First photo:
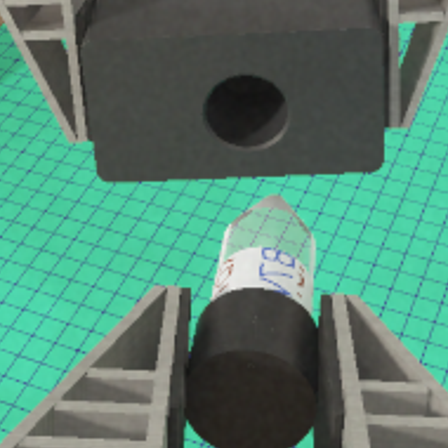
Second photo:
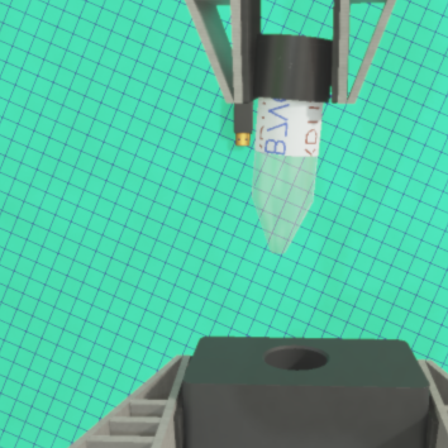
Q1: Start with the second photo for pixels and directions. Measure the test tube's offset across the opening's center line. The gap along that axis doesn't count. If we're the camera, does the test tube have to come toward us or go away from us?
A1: toward us

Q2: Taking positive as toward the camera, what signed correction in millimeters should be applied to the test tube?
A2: +2.3 mm

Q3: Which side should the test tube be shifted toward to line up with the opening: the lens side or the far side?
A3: the lens side

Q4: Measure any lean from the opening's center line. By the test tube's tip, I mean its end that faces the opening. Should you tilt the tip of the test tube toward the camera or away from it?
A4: toward

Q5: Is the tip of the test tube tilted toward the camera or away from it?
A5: away

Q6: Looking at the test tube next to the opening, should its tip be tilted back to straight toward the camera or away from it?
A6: Its tip should be tilted back toward the camera.

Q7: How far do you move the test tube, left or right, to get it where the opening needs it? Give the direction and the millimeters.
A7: 4.3 mm right

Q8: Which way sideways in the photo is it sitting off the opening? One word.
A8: left

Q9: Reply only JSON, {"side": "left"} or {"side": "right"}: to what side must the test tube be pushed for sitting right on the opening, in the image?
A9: {"side": "right"}

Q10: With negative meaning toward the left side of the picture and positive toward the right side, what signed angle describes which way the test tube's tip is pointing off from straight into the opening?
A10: -4°
